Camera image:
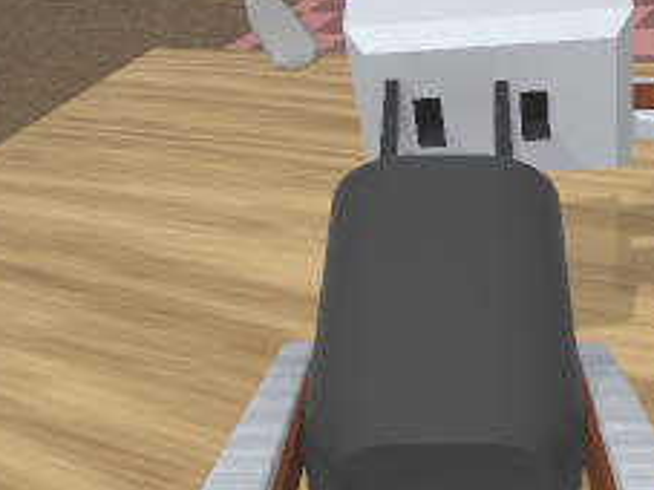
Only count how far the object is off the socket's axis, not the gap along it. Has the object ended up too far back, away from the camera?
No
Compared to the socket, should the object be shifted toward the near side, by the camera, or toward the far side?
Toward the far side, 3.8 mm.
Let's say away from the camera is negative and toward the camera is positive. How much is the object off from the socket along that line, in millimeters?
+3.8 mm
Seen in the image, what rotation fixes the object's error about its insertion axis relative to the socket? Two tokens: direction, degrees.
anticlockwise 5.3
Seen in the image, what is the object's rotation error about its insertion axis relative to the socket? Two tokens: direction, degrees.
clockwise 5.3
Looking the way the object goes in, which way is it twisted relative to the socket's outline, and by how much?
Clockwise, 5.3°
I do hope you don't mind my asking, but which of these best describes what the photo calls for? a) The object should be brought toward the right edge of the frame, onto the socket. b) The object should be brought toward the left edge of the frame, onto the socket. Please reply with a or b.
a
